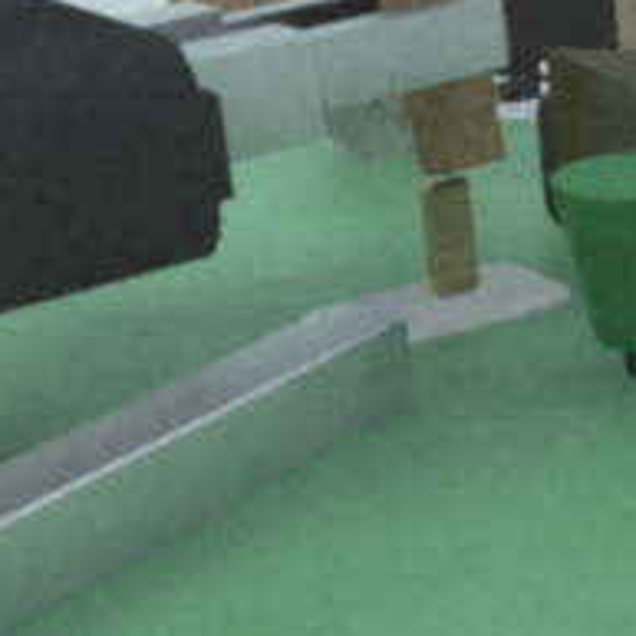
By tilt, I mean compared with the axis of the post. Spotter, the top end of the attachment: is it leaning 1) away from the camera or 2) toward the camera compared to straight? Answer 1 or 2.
1
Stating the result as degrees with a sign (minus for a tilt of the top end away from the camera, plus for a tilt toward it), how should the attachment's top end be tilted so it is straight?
+10°
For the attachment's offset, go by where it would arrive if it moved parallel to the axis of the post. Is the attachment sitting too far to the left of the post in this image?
No
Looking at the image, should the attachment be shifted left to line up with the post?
Yes
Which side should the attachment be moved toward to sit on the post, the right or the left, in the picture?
left
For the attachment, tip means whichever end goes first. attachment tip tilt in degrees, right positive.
6
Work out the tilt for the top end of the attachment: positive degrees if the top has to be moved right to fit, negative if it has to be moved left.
+6°
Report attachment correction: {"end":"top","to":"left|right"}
{"end":"top","to":"right"}
